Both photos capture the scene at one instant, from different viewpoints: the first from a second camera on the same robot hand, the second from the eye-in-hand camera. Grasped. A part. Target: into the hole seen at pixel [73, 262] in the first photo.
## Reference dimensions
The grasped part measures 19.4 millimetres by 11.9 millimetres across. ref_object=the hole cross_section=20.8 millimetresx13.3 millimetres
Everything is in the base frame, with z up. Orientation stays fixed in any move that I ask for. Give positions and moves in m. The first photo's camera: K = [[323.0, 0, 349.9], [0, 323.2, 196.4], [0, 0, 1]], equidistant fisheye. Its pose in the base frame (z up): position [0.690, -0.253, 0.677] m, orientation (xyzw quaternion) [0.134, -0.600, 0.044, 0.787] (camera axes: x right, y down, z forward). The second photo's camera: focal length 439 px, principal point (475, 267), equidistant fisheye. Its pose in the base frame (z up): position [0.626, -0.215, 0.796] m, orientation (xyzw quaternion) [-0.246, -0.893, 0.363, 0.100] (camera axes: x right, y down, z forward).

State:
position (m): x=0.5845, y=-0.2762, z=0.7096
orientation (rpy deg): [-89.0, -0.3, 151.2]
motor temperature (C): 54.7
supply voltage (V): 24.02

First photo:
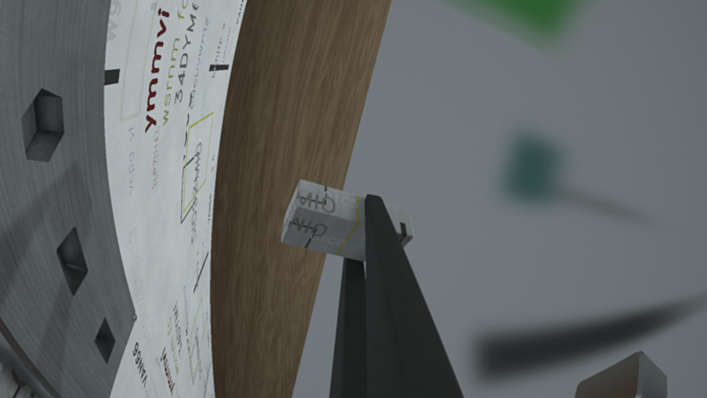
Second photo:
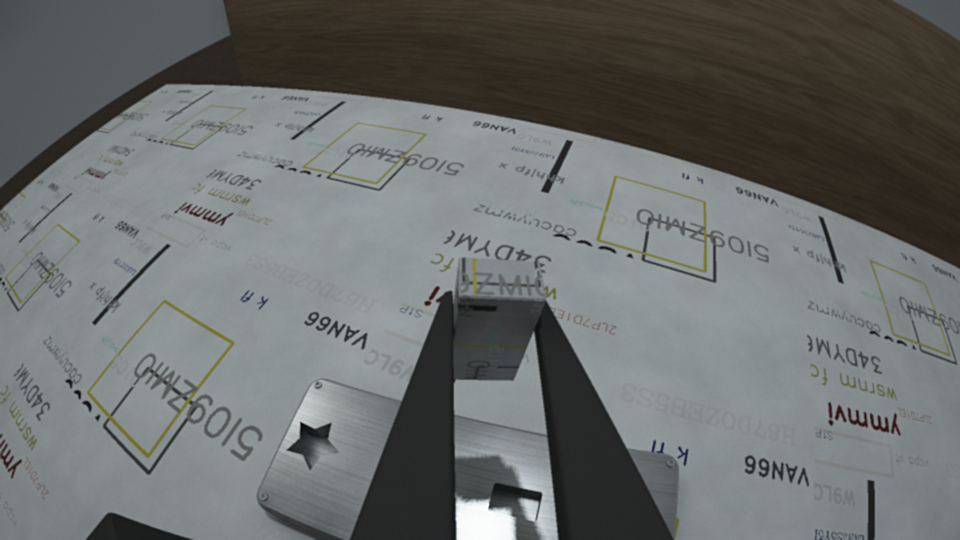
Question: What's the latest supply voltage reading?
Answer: 24.02 V
